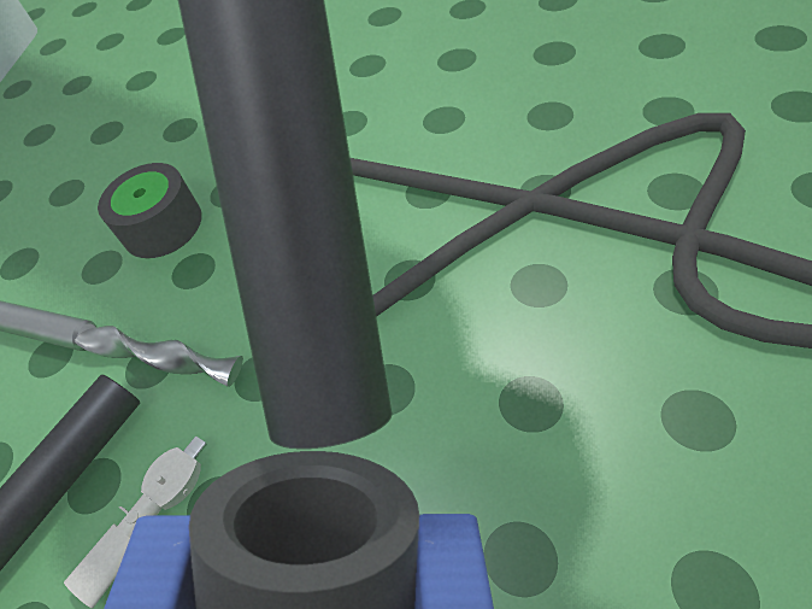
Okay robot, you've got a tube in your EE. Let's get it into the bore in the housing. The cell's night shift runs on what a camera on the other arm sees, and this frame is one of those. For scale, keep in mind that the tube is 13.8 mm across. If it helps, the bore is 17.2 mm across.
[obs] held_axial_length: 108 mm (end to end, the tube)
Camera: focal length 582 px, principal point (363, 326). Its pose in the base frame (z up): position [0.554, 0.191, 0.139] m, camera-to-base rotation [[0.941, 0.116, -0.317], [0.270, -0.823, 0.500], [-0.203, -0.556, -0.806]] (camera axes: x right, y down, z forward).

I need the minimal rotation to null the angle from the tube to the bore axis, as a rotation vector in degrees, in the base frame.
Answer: [3, 9, -7]
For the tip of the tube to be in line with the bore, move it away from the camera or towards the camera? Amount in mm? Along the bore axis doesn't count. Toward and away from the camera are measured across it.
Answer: 2.0 mm away
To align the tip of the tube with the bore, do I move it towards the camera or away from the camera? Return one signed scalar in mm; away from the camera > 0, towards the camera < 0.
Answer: 2.0
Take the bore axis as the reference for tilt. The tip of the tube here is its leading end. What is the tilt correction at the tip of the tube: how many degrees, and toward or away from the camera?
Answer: 7.4° away from the camera
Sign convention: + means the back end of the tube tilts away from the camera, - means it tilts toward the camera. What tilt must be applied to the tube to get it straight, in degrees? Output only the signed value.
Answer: -7.4
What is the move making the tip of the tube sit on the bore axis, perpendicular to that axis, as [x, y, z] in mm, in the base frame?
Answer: [-3.5, 0.5, -0.4]
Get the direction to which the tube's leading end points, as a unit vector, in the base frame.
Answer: [0.20, -0.66, -0.73]
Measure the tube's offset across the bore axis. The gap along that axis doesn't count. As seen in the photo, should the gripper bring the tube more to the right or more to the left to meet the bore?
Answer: It should bring it more to the left.
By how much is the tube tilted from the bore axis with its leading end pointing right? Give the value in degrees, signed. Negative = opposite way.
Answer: 9.6
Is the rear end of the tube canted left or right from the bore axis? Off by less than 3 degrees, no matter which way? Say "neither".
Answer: left
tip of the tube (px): (330, 422)
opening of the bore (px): (306, 508)
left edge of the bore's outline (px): (233, 511)
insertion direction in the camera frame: [-0.01, 0.95, 0.31]
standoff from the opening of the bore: 12.4 mm
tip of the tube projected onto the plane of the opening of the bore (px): (331, 517)
